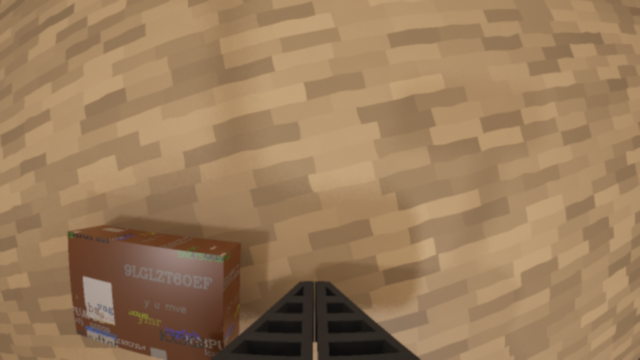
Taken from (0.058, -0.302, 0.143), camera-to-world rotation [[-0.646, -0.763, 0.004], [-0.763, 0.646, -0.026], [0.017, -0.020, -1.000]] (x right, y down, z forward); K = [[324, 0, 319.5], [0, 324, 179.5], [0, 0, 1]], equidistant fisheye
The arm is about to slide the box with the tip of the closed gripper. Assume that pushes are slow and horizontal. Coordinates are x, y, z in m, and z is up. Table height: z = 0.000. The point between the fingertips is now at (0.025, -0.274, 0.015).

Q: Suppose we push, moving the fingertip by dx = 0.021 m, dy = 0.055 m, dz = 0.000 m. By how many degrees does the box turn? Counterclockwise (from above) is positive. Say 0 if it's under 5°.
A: -28

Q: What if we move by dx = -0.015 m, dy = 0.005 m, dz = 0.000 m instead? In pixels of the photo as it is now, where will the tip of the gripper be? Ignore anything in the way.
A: (329, 323)

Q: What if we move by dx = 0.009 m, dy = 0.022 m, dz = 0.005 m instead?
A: (257, 312)

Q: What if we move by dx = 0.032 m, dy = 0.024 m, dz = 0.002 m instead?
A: (220, 270)
